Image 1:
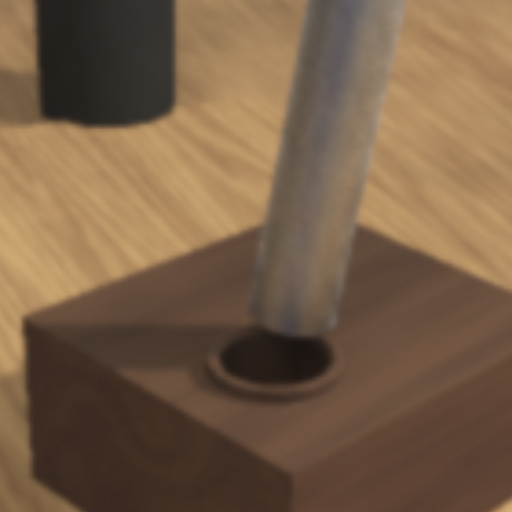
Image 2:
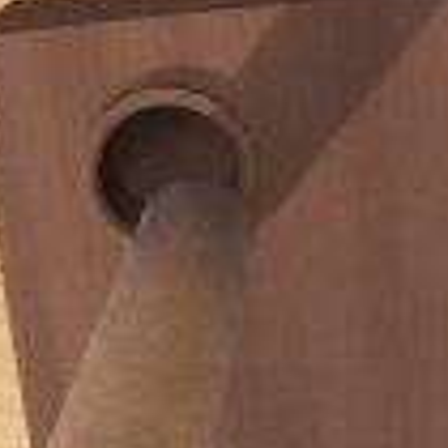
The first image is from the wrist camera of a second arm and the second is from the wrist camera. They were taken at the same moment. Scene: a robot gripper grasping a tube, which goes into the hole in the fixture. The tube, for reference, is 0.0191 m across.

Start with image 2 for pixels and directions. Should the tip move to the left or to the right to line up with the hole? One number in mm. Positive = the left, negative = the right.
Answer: 6.4

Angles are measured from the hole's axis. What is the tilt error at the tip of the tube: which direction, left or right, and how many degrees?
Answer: Right, 4°

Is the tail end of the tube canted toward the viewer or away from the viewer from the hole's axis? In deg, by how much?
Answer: 8° away

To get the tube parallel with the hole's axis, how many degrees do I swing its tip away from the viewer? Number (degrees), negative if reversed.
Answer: 8

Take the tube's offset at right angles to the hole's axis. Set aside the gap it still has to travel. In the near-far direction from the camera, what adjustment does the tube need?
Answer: Move it nearer the camera.

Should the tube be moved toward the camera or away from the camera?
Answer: toward the camera
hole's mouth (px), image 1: (274, 355)
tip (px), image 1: (290, 314)
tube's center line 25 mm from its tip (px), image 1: (312, 211)
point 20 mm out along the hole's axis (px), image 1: (277, 271)
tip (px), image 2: (198, 233)
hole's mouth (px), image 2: (168, 174)
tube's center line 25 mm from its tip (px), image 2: (175, 305)
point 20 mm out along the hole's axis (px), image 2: (160, 210)
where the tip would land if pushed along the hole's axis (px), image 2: (199, 223)
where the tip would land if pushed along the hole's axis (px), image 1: (290, 334)

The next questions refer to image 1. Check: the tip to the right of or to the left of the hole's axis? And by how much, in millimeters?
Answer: 3.2 mm right

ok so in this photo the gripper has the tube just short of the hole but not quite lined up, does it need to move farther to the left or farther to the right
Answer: farther to the left
